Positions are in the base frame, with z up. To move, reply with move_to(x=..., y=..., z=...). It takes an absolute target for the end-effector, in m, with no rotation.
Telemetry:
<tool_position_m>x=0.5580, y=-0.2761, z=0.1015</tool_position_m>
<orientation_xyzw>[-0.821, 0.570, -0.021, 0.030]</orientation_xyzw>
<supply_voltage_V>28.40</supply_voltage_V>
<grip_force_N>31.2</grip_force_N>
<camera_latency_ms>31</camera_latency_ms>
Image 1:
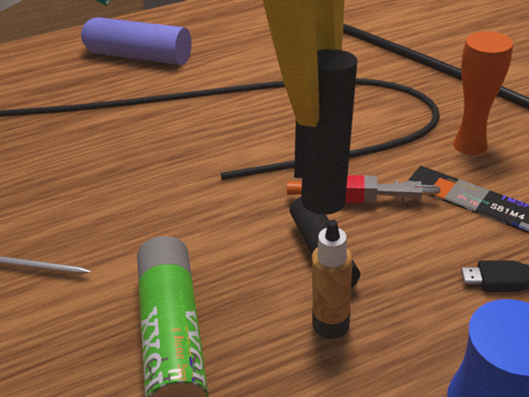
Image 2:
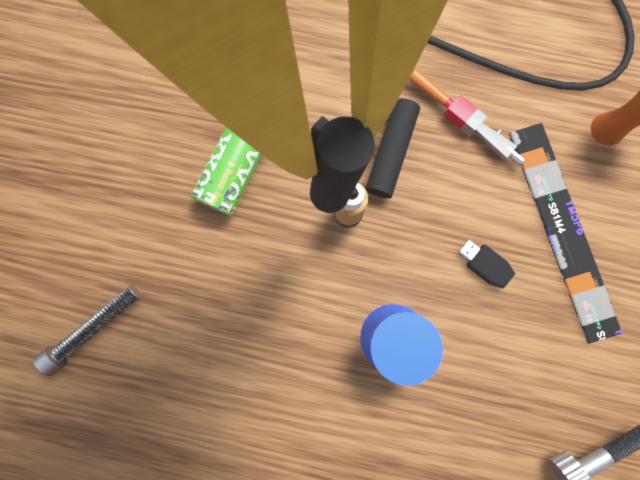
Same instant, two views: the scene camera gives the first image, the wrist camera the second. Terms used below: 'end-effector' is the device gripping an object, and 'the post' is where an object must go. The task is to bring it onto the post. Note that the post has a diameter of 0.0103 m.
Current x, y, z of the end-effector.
x=0.5580, y=-0.2761, z=0.1015
